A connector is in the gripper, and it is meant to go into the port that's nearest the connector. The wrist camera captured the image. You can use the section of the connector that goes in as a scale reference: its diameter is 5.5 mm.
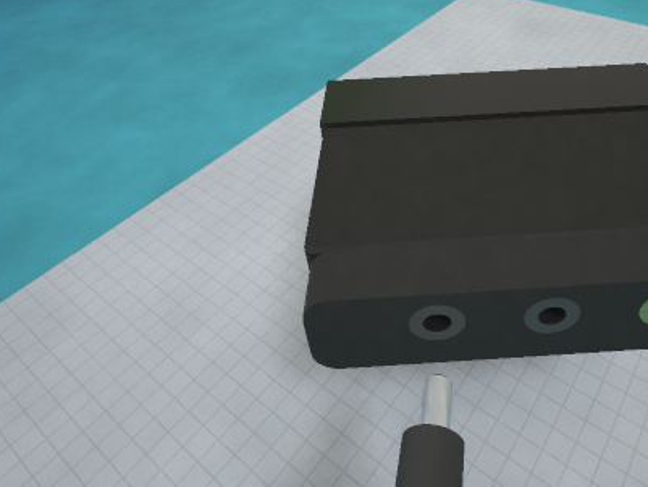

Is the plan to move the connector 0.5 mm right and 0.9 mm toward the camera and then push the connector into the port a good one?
No. Tilt the connector's back end 9° right and 2° away from the camera, pivoting on its tip. Then make that move, and guide it straight in.
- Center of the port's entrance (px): (437,323)
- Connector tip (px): (438,379)
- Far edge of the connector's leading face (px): (439,385)
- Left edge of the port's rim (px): (422,324)
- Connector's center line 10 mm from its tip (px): (433,435)
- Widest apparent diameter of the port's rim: 29 px
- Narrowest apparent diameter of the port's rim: 17 px
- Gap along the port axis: 11.2 mm
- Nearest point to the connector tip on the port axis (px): (441,376)
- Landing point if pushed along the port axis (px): (434,326)
